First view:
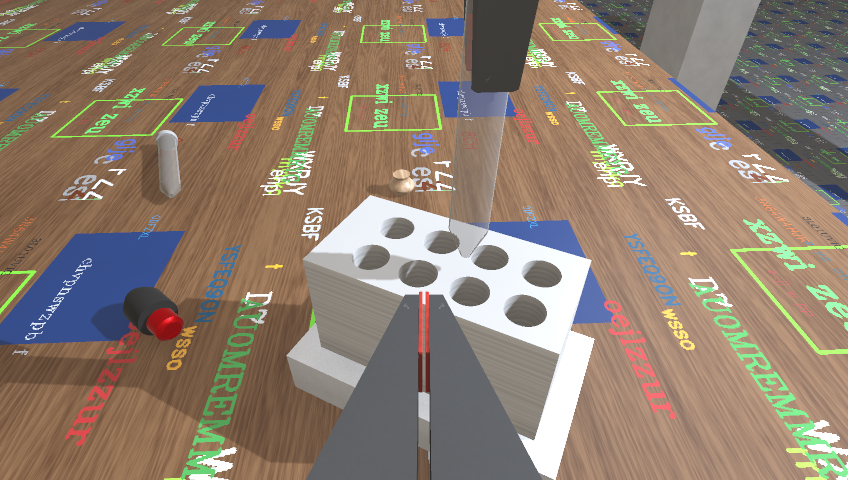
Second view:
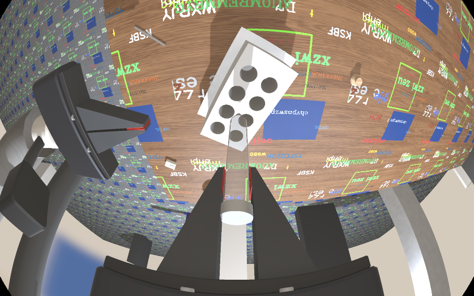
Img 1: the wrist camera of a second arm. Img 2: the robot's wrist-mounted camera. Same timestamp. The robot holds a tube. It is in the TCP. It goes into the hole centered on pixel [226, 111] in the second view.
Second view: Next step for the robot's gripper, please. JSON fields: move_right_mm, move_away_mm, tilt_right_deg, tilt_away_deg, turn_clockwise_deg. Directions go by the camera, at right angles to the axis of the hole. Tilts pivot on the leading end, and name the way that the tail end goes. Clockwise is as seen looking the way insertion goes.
{"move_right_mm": -11.4, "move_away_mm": 1.6, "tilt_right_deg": 0, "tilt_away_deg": -1, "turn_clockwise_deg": 0}
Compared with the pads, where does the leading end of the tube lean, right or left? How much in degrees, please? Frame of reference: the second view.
1° right
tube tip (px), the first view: x=465, y=254
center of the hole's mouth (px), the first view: x=469, y=291
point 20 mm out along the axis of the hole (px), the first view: x=473, y=249
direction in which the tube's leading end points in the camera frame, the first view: [-0.03, 0.77, 0.64]
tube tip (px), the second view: x=238, y=114
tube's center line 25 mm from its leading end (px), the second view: x=238, y=130
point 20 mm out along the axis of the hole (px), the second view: x=225, y=122
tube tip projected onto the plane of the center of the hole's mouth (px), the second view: x=238, y=111
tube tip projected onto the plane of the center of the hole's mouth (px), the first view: x=464, y=269
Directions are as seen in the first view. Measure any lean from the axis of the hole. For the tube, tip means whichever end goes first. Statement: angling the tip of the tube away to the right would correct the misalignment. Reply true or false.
true
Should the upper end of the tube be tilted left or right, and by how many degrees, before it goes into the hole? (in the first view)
Left, 2 degrees
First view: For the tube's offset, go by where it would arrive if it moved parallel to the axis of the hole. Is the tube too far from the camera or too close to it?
Too far from the camera, by 11.2 mm.
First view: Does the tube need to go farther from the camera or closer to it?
Closer to the camera, by 11.2 mm.
